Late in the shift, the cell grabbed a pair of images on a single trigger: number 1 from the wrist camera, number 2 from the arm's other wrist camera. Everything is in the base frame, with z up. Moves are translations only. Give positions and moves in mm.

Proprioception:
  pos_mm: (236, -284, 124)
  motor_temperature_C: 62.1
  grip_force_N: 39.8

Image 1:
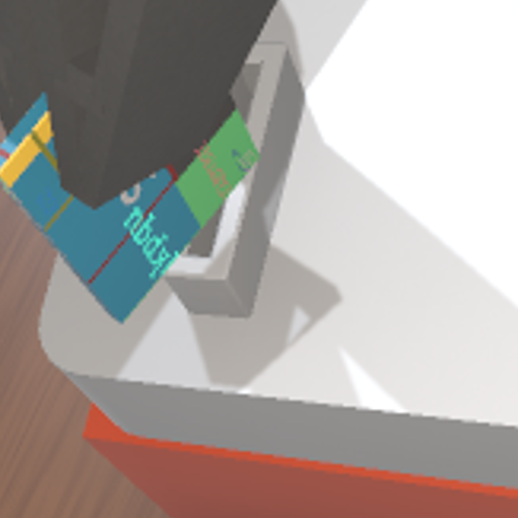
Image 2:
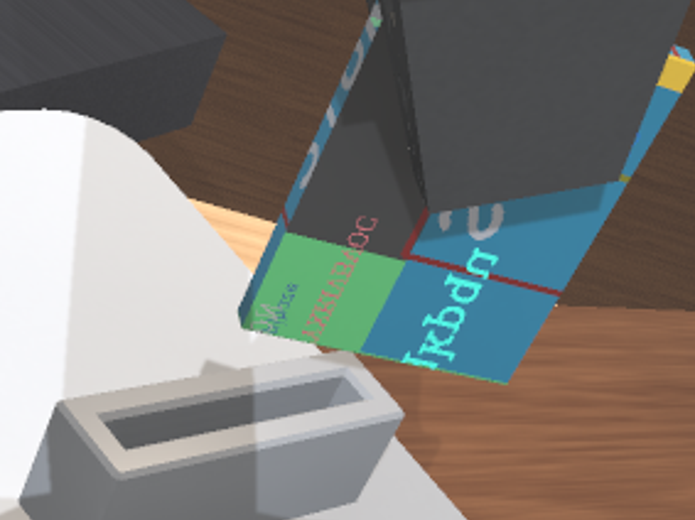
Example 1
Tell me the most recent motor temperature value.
62.1 C
